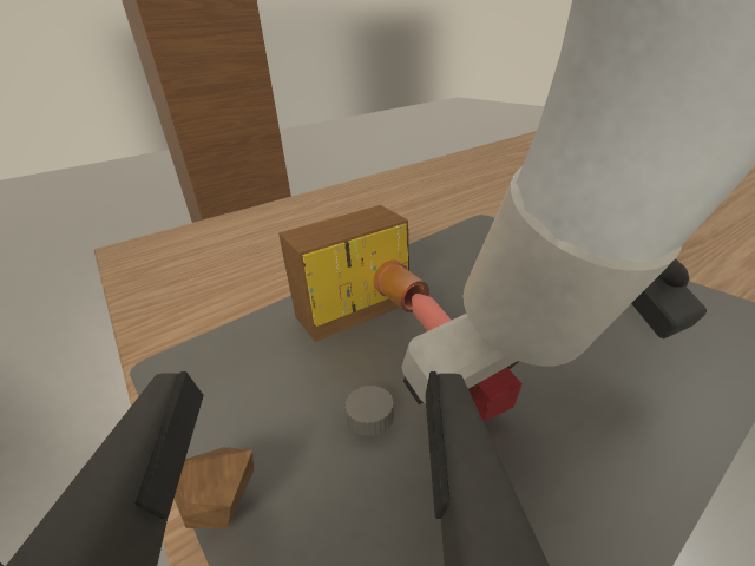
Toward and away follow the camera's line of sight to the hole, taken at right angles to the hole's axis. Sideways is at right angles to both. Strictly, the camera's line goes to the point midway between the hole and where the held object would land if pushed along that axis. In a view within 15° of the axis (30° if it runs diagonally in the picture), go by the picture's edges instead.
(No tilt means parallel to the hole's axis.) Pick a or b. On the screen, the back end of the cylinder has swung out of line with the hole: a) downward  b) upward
a
